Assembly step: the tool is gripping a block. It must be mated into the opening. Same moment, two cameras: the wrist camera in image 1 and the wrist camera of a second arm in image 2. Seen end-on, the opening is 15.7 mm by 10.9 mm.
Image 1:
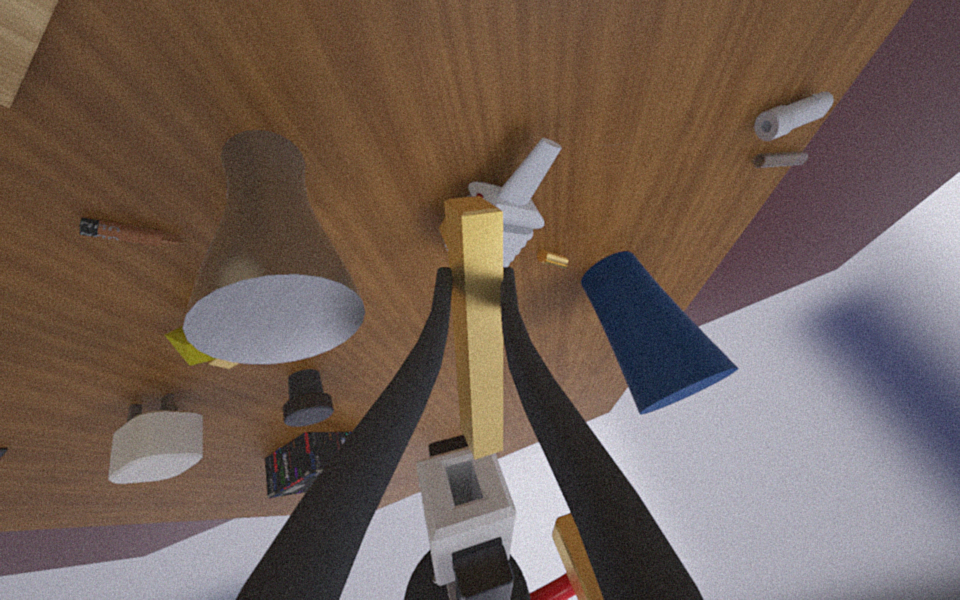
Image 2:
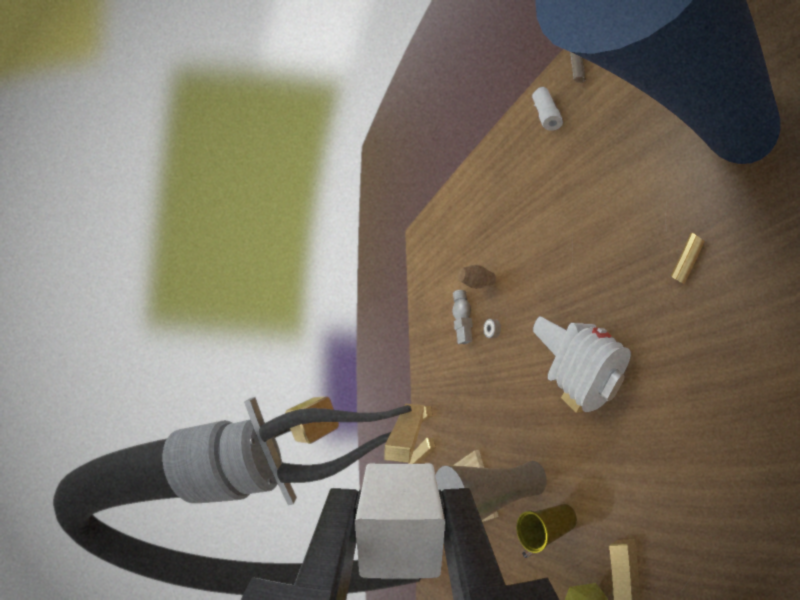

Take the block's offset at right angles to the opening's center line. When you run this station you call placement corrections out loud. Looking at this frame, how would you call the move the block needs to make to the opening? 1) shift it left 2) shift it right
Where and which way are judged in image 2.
2
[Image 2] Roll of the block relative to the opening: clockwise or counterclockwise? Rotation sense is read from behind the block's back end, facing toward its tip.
Counterclockwise
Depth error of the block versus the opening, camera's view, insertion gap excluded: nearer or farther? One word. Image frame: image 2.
nearer
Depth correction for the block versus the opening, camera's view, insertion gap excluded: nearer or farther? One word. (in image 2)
farther
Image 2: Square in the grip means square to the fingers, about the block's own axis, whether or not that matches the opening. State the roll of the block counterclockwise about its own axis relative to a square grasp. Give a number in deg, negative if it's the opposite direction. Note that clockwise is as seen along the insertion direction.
20
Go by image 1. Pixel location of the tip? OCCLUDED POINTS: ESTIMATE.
x=481, y=439
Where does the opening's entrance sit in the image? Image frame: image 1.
x=463, y=479
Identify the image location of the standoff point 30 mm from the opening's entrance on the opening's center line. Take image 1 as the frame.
x=462, y=432
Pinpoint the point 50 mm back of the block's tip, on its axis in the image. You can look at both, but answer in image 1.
x=476, y=308
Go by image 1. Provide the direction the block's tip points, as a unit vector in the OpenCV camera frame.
[0.03, 0.88, 0.47]
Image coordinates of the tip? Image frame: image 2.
x=397, y=454
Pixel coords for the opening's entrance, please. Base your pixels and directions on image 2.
x=402, y=489
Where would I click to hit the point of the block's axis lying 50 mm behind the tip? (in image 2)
x=409, y=422
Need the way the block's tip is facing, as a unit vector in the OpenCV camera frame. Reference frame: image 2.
[-0.16, 0.00, -0.99]
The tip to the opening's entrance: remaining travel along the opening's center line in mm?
28 mm
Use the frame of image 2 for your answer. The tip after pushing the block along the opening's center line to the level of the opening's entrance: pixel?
x=396, y=479
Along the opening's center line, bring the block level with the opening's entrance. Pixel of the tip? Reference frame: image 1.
x=479, y=482
